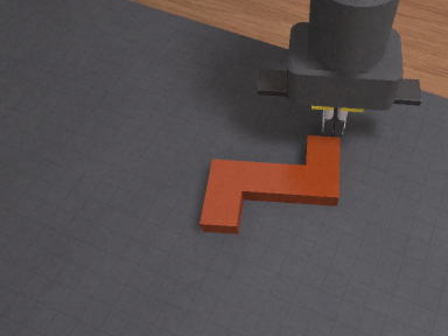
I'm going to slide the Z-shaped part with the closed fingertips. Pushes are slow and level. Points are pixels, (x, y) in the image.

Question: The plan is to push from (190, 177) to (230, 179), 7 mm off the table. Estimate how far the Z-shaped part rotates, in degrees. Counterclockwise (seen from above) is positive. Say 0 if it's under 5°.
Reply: 0
